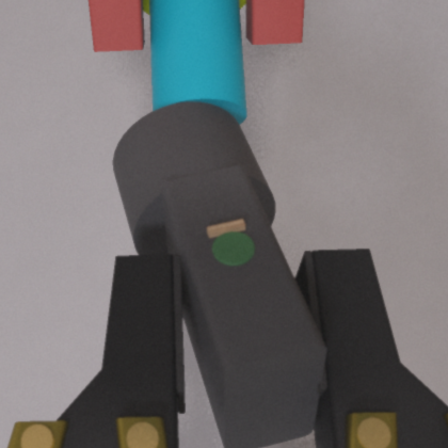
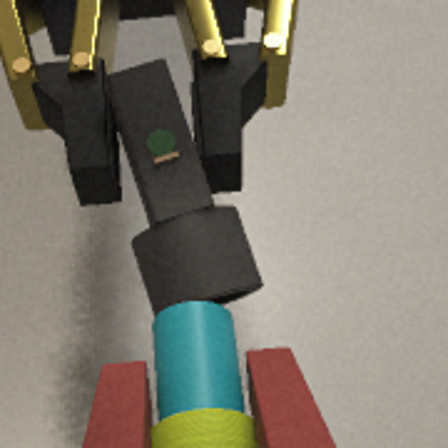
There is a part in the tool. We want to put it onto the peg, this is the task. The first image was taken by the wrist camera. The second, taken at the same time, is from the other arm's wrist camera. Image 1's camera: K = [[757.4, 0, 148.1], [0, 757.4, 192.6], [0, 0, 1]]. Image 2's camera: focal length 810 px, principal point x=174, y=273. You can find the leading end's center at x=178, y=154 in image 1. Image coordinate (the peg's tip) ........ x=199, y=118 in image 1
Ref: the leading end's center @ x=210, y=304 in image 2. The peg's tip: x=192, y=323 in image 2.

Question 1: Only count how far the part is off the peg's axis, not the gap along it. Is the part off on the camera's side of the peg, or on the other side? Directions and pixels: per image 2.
the other side
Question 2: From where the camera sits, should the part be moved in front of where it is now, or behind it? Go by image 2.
in front
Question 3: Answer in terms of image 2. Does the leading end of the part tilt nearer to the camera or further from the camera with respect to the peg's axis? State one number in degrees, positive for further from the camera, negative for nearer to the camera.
+27
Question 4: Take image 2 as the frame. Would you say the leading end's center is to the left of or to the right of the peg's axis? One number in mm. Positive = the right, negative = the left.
+4.6
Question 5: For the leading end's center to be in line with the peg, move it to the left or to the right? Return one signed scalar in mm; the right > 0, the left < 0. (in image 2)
-4.6
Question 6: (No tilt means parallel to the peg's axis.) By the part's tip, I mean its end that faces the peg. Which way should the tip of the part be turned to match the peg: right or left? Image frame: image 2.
Left
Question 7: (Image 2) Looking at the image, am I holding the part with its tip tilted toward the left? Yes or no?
No
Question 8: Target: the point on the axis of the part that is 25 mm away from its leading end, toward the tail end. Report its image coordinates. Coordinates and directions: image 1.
x=212, y=246
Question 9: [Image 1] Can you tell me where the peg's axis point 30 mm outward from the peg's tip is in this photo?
x=207, y=264
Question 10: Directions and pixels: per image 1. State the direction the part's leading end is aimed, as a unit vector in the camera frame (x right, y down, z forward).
[-0.22, -0.70, 0.68]
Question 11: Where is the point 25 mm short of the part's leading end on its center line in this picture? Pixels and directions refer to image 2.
x=177, y=207
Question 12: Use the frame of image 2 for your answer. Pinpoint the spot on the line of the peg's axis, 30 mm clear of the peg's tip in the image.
x=182, y=223
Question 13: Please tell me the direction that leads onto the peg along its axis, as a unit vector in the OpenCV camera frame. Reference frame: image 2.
[0.07, 0.81, -0.58]
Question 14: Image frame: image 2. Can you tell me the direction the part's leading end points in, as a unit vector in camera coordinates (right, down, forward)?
[0.31, 0.94, -0.15]
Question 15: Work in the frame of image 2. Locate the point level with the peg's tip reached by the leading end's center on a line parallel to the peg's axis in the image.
x=212, y=327
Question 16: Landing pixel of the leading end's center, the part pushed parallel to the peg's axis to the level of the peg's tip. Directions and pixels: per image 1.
x=177, y=123
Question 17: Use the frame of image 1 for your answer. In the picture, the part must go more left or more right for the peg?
More right
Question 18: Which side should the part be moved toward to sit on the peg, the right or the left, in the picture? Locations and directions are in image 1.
right
